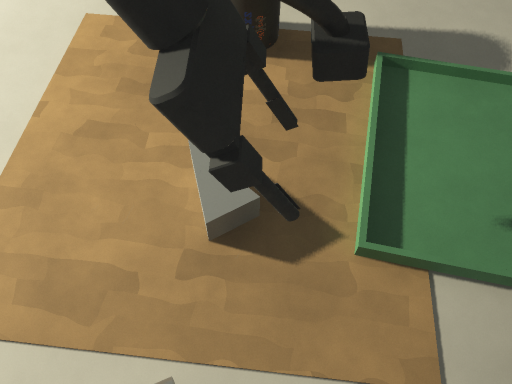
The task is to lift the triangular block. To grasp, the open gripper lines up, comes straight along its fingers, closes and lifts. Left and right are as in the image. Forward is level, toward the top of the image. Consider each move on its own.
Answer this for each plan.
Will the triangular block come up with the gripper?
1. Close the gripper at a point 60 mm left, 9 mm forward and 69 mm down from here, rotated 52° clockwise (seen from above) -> Yes.
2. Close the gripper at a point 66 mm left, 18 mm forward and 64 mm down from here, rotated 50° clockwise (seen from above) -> Yes.
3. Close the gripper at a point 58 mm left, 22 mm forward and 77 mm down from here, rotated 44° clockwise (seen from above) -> Yes.
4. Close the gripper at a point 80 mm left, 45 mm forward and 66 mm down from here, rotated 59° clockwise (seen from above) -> Yes.
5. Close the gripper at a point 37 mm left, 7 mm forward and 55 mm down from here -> No.
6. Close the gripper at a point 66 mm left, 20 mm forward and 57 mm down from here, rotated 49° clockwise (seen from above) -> Yes.
